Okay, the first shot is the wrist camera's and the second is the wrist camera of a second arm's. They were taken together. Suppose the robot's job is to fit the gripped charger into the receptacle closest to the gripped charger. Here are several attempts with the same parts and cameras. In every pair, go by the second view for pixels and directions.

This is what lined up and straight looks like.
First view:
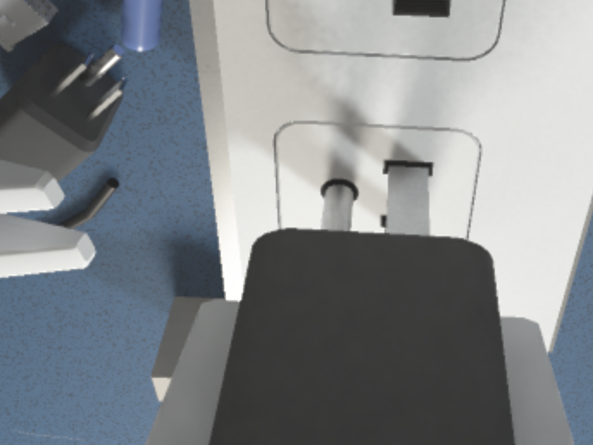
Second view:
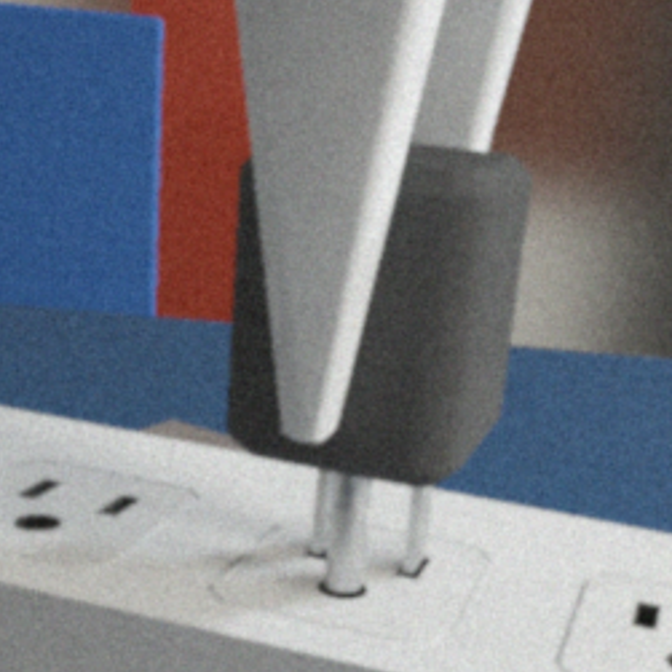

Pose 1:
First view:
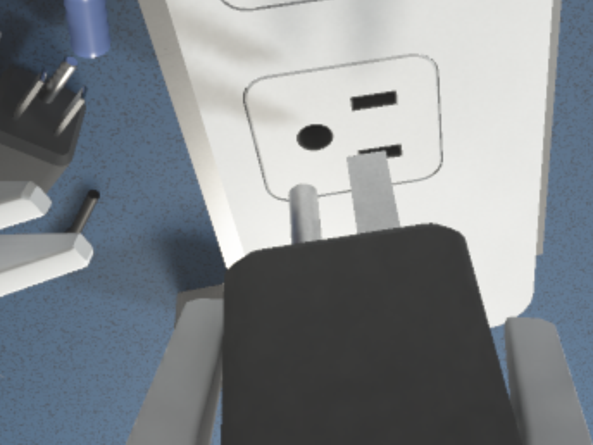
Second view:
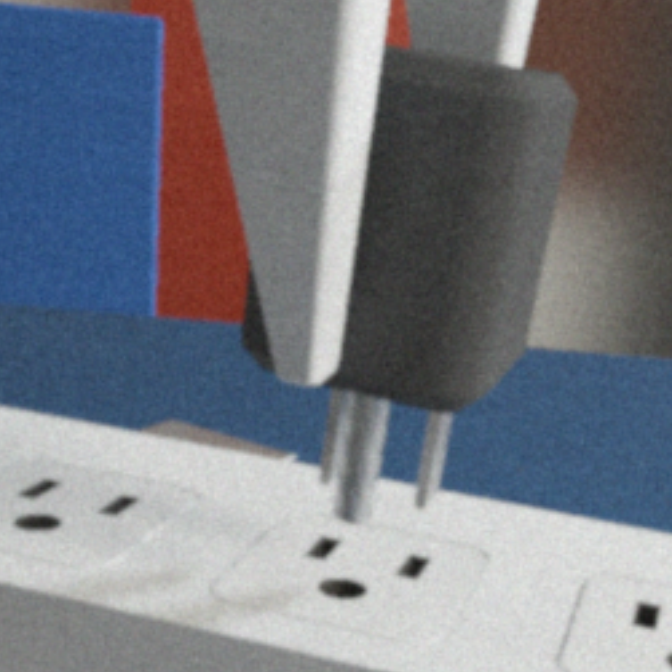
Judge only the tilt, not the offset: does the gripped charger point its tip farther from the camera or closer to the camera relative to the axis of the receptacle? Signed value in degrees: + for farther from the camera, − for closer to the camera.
+1

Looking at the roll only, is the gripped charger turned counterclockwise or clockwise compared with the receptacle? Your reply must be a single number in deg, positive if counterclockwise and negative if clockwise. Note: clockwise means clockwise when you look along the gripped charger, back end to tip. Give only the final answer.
0

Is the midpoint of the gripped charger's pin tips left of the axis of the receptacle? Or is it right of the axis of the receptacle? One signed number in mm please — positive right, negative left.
+0.3
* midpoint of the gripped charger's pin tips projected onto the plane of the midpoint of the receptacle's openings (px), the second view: (358, 581)

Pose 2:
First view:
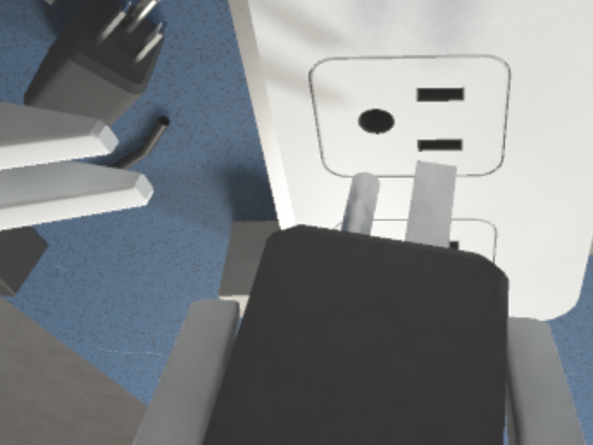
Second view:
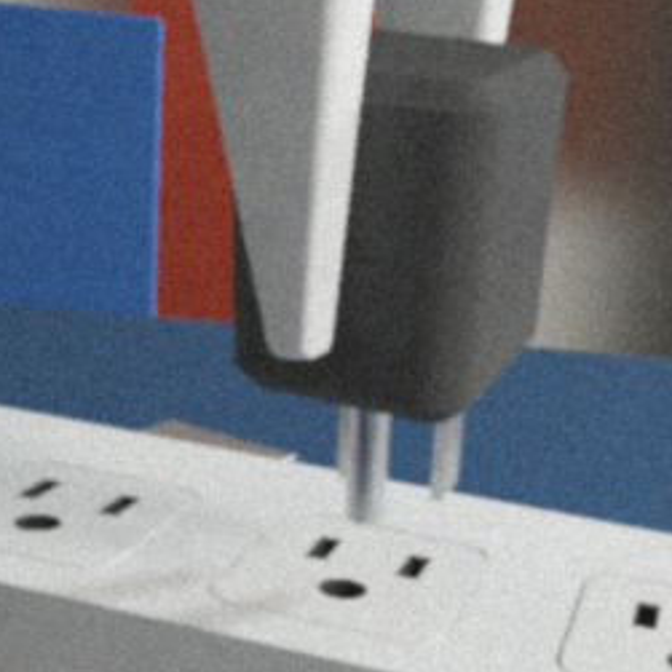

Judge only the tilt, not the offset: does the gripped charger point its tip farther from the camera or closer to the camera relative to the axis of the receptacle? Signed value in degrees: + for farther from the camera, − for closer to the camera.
+7

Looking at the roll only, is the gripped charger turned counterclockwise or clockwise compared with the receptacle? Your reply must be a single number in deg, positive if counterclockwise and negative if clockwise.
-5

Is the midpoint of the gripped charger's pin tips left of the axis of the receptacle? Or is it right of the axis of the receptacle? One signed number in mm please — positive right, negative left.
+2.3
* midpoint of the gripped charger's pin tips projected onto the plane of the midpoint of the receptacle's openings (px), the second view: (373, 580)

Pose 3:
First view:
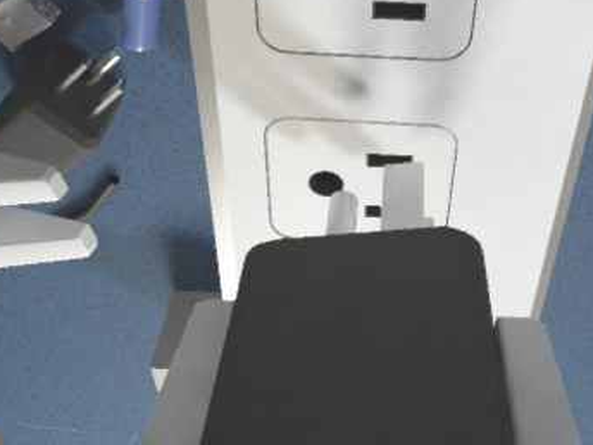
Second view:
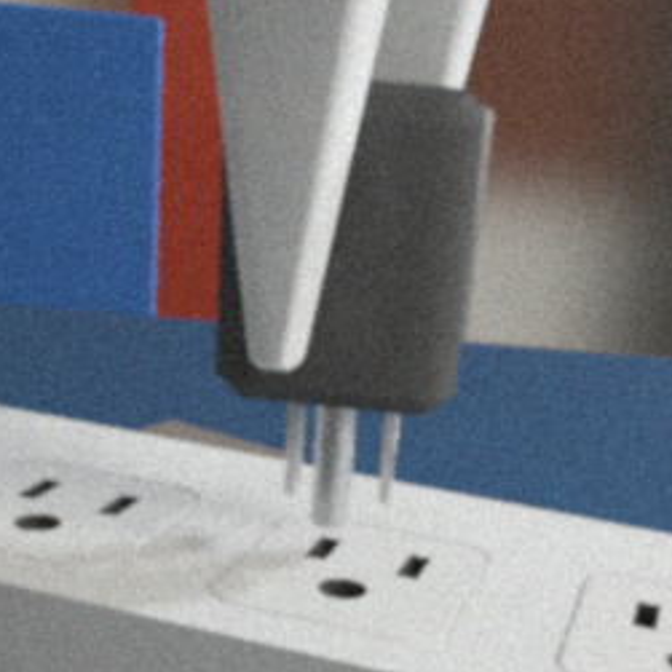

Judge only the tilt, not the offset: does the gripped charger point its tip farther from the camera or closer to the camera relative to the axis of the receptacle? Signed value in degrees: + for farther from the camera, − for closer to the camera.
+1

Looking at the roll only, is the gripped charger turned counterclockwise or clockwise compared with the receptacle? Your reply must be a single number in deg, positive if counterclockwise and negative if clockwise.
+12

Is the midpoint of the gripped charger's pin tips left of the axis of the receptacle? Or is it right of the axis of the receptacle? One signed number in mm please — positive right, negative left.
-3.7
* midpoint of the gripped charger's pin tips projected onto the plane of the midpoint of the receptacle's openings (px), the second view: (329, 554)

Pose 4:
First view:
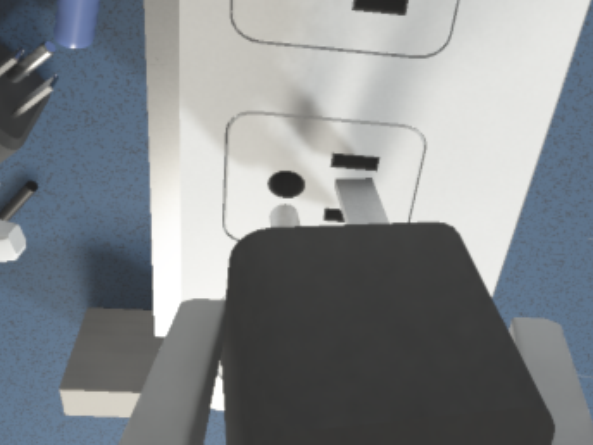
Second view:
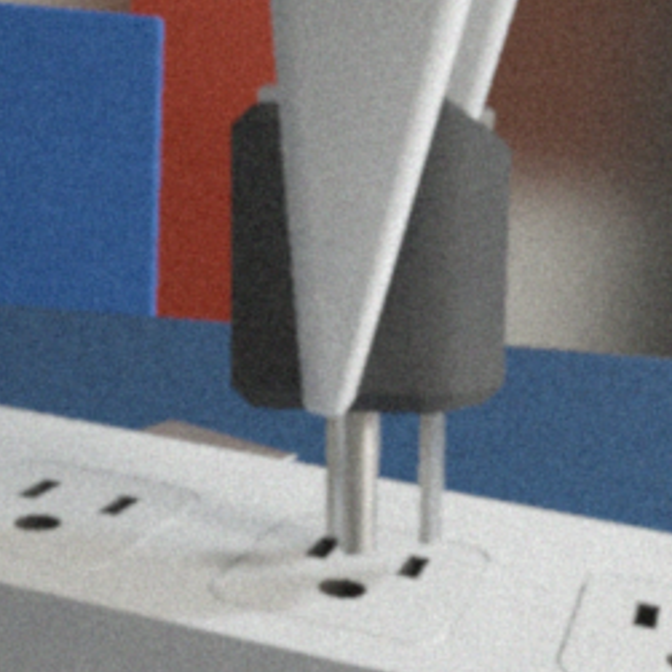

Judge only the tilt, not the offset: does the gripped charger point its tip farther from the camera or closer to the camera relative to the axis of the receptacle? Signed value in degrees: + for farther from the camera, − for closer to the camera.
-13

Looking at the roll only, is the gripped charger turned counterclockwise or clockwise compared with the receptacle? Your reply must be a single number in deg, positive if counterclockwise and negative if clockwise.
-2

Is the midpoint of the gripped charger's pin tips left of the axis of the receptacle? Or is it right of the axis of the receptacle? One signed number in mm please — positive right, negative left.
+1.6
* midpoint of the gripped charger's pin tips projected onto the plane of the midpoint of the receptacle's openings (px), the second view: (368, 574)
